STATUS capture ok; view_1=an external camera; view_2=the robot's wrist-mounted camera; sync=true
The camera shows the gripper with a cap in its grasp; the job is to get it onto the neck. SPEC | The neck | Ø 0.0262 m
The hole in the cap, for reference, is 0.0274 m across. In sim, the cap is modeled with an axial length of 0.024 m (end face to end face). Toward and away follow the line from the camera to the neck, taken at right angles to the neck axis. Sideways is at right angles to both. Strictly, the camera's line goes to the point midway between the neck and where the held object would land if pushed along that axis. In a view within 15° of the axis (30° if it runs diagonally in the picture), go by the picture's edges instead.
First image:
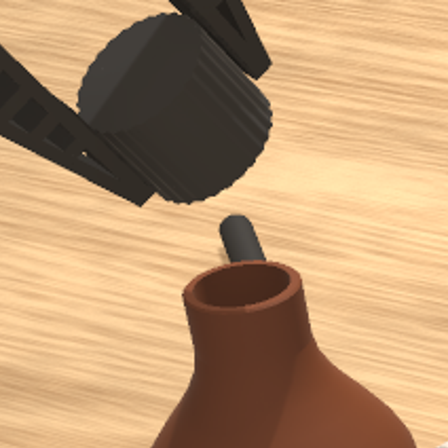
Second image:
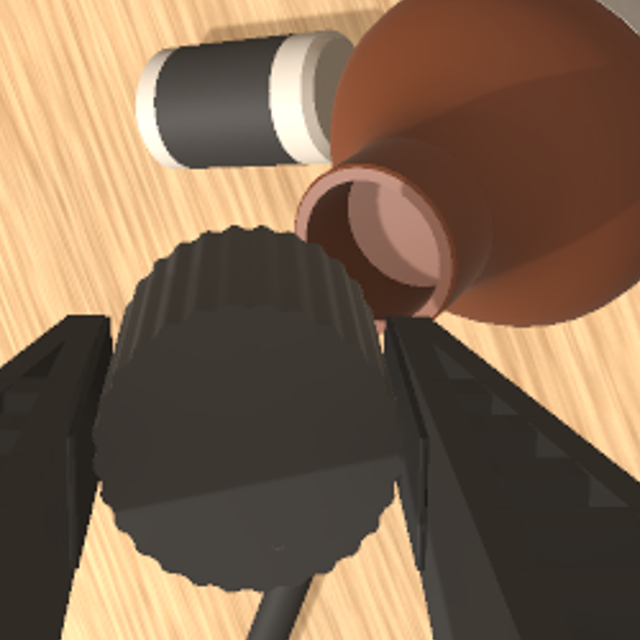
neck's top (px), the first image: (241, 285)
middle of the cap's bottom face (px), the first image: (211, 144)
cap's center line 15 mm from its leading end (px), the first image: (167, 100)
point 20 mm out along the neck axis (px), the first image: (224, 202)
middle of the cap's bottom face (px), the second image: (248, 349)
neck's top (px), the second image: (370, 251)
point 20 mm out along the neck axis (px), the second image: (301, 305)
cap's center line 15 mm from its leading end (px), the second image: (247, 407)
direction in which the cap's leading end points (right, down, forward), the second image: [0.00, -0.16, 0.99]
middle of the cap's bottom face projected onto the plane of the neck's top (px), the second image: (372, 250)
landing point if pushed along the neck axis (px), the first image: (240, 285)
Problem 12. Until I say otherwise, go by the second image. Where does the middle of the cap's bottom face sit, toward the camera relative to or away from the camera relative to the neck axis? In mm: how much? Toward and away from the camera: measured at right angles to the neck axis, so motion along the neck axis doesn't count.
0 mm
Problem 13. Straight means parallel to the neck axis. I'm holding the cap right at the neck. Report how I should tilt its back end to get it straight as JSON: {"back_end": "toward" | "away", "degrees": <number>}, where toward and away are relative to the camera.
{"back_end": "away", "degrees": 27}
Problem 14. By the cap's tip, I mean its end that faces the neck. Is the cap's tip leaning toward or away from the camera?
It's leaning away from the camera.
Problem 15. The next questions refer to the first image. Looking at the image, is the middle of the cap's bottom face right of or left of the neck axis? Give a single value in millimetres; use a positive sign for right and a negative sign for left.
0
